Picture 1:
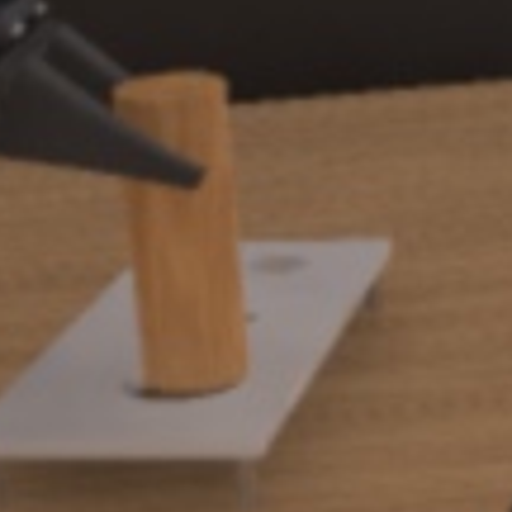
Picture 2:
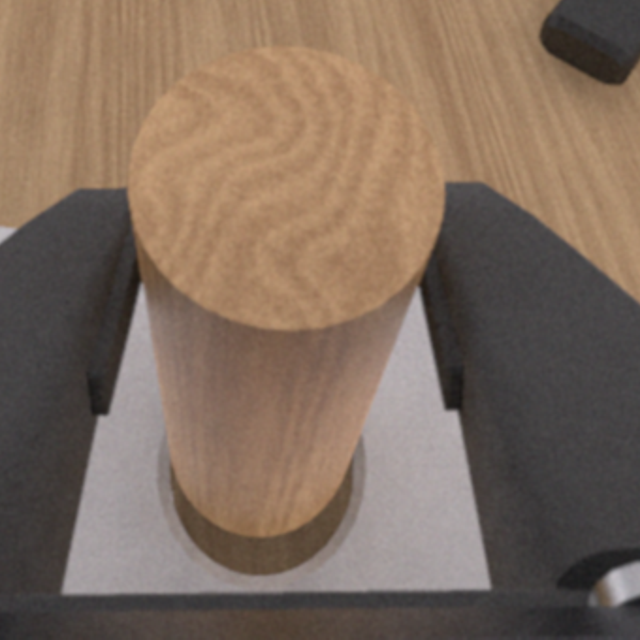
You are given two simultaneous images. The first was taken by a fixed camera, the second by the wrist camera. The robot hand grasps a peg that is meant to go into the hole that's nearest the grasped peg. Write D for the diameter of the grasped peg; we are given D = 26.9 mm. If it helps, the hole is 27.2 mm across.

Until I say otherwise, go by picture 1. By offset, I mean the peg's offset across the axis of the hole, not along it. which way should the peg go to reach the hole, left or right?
left
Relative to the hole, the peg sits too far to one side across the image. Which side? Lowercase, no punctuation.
right
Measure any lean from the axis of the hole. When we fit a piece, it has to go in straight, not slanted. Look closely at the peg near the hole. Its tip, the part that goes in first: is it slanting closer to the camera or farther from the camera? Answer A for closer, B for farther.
B
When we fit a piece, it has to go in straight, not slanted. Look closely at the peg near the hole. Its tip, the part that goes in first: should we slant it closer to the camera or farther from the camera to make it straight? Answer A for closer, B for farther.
A
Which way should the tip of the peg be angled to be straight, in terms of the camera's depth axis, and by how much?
Toward the camera, 2.8°
